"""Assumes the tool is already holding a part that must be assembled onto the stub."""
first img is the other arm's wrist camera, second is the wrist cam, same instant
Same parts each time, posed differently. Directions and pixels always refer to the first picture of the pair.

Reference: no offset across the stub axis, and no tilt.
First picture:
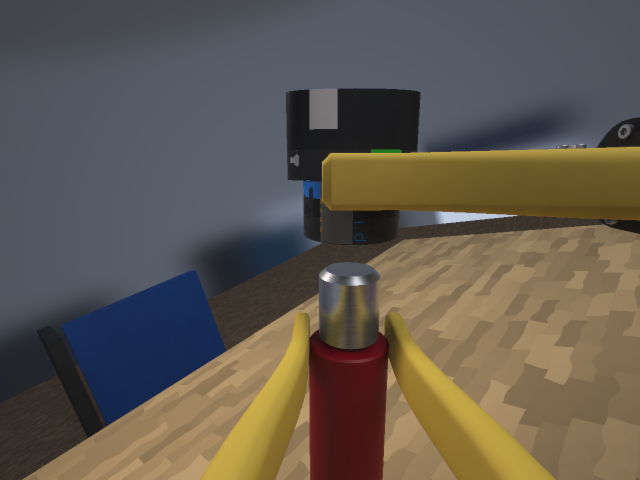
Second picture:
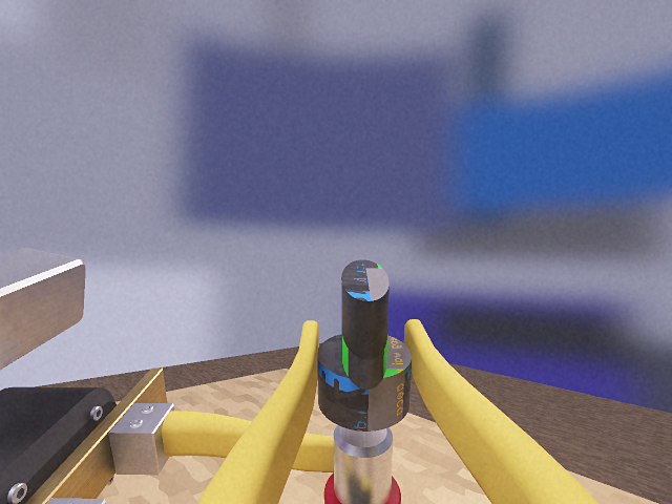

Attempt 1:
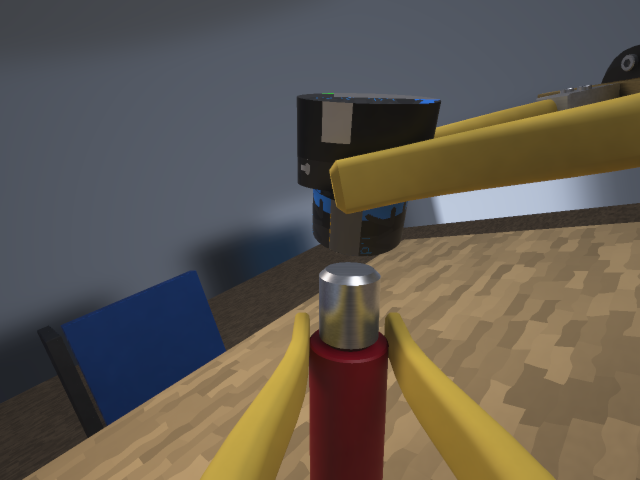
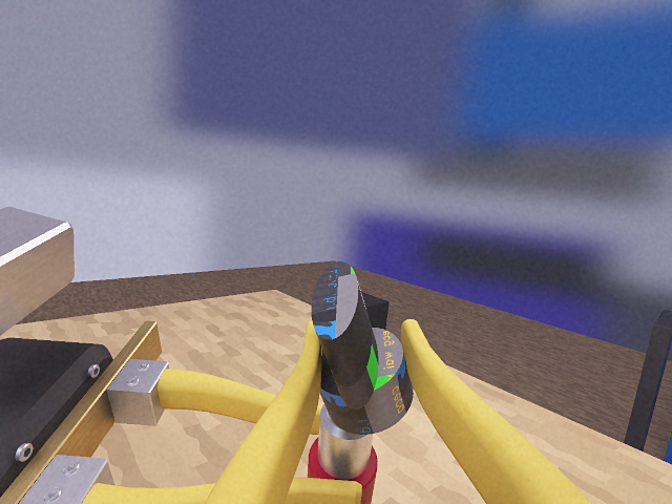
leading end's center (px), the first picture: (356,231)
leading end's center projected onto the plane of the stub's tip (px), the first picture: (356,263)
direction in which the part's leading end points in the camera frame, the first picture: [-0.02, 0.84, 0.53]

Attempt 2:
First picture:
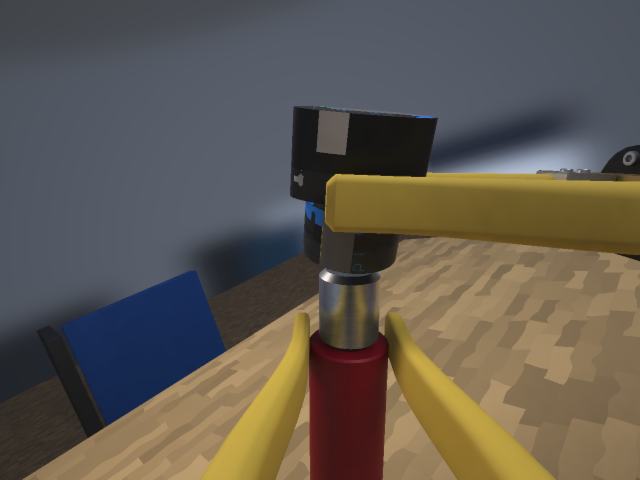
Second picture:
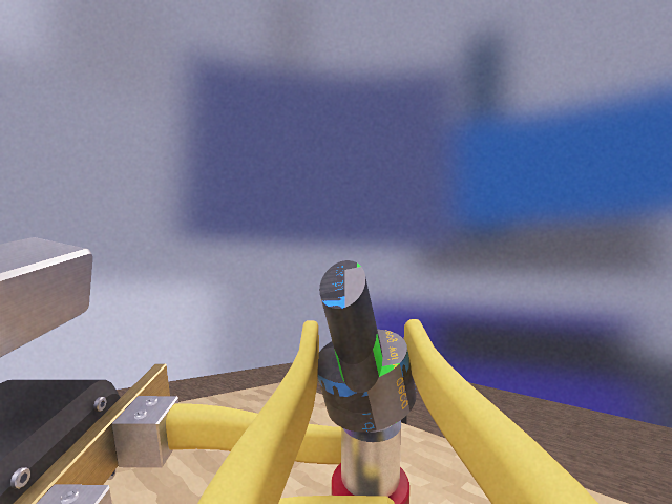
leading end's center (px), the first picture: (349,250)
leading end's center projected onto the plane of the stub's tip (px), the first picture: (348,269)
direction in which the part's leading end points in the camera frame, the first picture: [-0.07, 0.90, 0.42]

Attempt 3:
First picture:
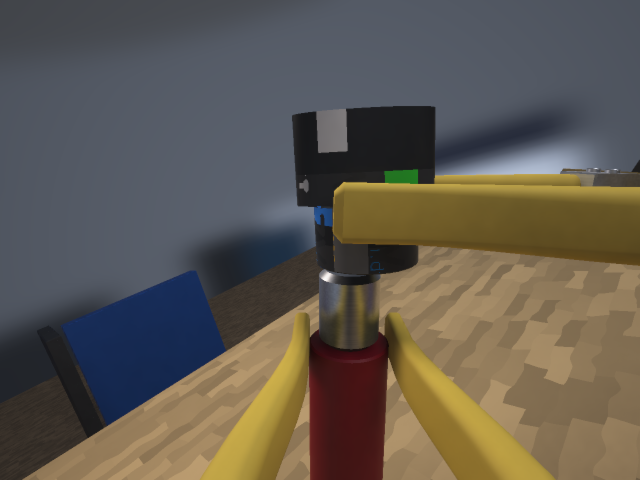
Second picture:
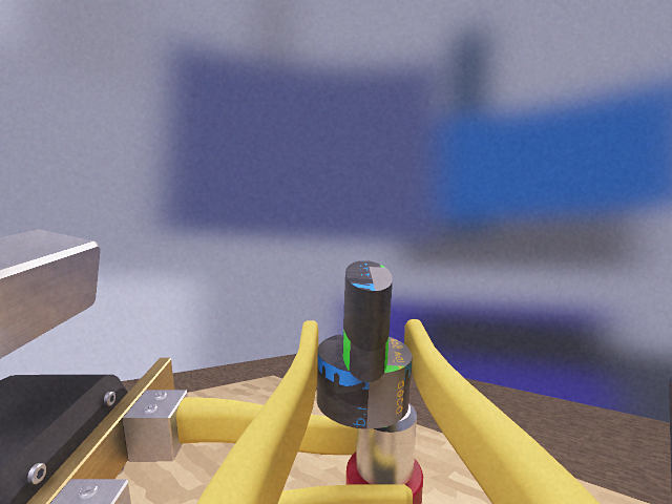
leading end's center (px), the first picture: (366,260)
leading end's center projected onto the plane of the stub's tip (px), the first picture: (366,277)
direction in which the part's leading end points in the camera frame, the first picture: [0.05, 0.98, 0.19]

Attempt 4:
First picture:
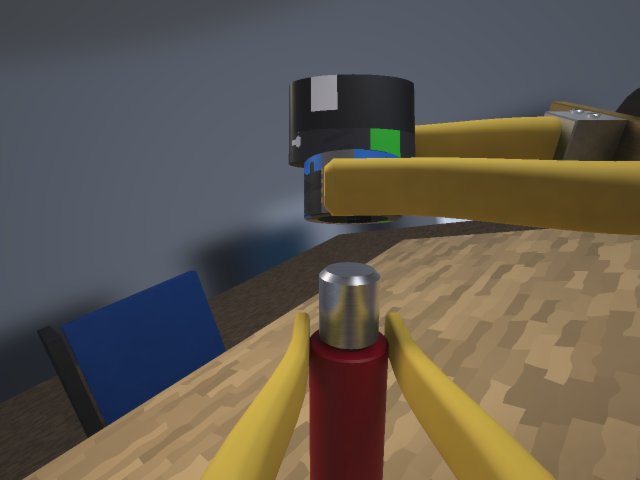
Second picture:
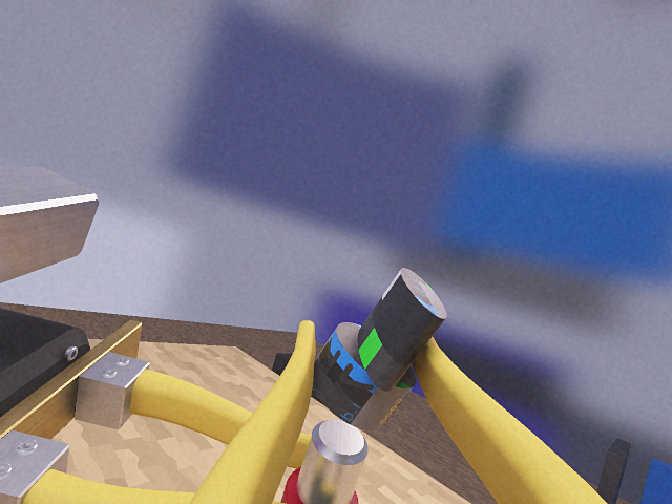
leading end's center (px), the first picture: (352,219)
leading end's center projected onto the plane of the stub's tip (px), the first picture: (351,271)
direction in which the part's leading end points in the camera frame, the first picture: [0.00, 1.00, -0.06]
